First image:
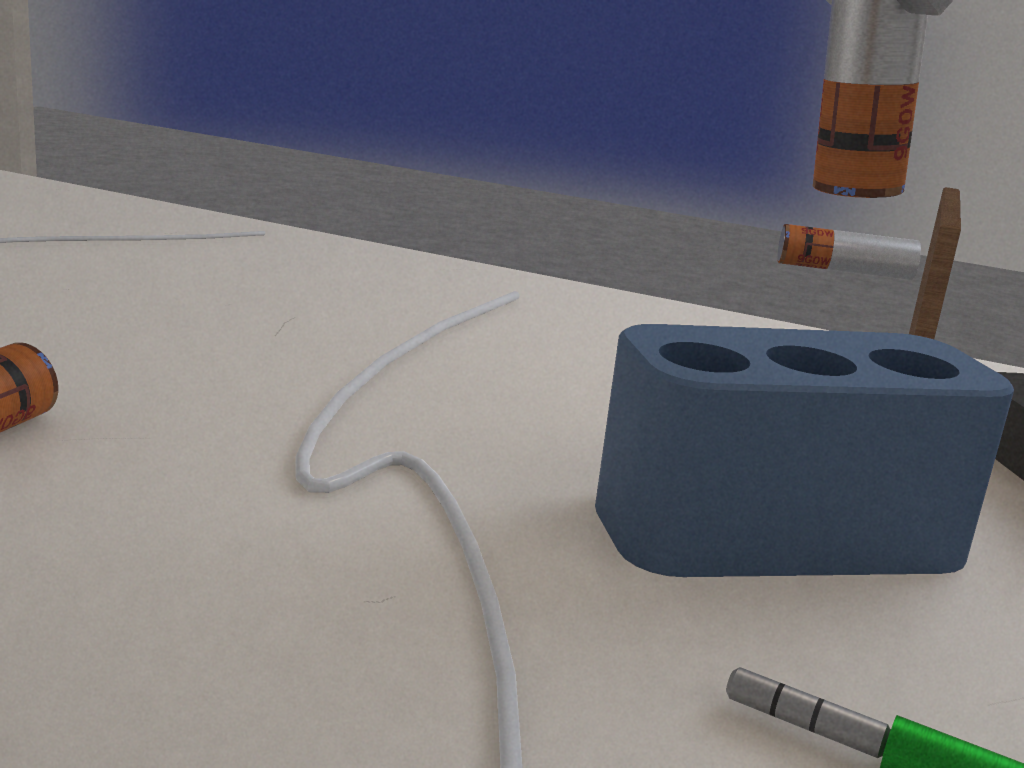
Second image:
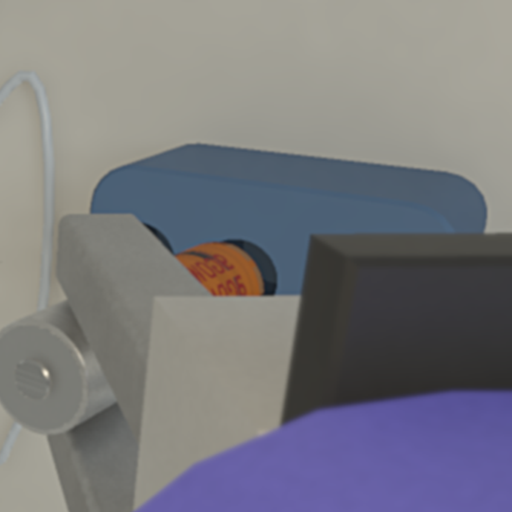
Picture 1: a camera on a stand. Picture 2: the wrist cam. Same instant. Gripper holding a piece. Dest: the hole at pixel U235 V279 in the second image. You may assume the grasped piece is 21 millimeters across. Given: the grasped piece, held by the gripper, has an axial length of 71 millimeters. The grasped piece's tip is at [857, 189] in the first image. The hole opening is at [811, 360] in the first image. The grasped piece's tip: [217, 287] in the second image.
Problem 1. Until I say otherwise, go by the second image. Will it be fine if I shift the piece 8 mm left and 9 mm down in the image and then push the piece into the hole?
Not yet. Swing the piece's back end 6° right, pivoting on its tip. Then make that move, and guide it straight in.

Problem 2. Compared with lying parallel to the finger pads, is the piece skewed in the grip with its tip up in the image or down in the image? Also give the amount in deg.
0°

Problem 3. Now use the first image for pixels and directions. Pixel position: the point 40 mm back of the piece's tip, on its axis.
[878, 13]

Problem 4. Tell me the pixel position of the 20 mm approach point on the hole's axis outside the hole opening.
[827, 280]

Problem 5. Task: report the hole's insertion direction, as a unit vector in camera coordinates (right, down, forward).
[-0.10, 0.93, 0.34]

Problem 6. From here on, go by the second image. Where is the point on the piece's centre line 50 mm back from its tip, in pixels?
[97, 347]

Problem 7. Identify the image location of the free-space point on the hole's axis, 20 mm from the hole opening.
[208, 298]

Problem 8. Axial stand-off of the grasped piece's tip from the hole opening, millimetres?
40 mm

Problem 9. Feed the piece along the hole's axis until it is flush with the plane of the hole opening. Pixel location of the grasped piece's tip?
[273, 249]

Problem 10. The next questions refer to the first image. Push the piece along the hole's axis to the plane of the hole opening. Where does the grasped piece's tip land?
[824, 348]
